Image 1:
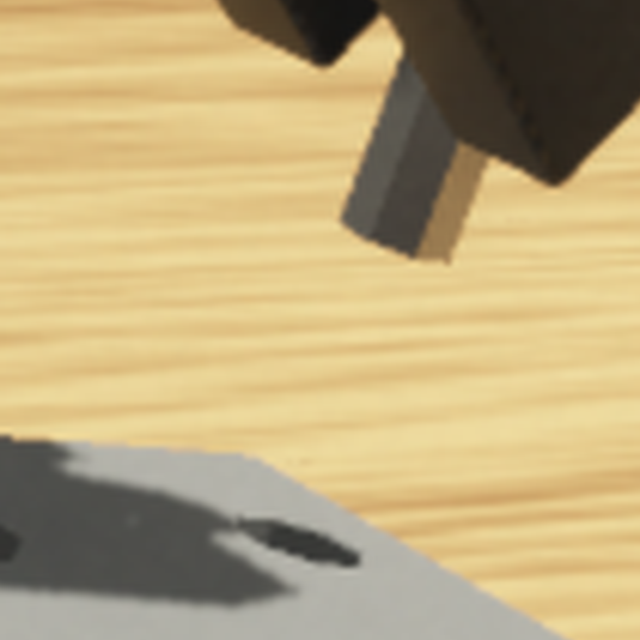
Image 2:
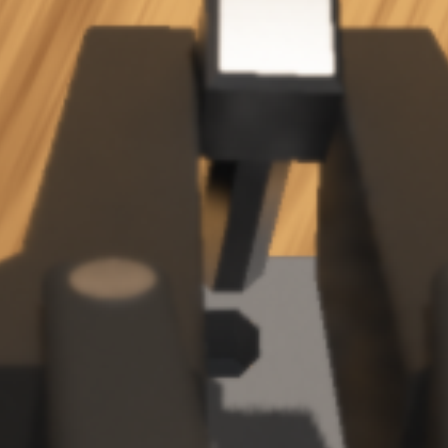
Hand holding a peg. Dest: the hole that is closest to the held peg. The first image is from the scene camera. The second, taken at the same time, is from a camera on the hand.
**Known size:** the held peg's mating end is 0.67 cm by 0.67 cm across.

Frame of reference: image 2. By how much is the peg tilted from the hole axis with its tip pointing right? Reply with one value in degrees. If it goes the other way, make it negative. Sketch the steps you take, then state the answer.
Tip at [226, 260]
30 mm back along its center line: [263, 85]
If it were straight, that would be at [236, 85]
The difference has a component of 26.1 px right
At about 12.86 px/mm, that's 26.1 / 12.86 = 2.0 mm
Its back end leans asin(2.0 / 30) = 4° that way, so its tip points left
=> -4
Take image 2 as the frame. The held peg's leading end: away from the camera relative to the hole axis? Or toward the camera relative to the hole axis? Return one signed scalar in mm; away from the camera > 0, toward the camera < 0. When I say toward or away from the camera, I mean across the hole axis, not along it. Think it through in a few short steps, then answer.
Image 2: tip at [226, 260], hole at [222, 342]
Image 1: tip at [395, 238], hole at [297, 539]
Let g be the gap along the axis, d the offset away from image 2's camera, and s the offset to the right in image 2
s ≈ 0.0 mm
In image 2 it looks 7.6 mm out along the axis: 0.41 g + 0.91 d = 7.6
In image 1 it looks 17.9 mm out along the axis: 0.97 g + 0.16 d - 0.18 s = 17.9
Solving: g = 18.4 mm, d = 0.0 mm
=> 0.0
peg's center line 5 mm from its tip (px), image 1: [426, 156]
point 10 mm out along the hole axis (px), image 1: [349, 377]
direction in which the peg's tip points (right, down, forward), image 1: [-0.34, 0.85, 0.40]
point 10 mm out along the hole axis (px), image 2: [224, 300]
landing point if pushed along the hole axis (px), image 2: [222, 341]
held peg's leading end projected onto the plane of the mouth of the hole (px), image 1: [298, 539]
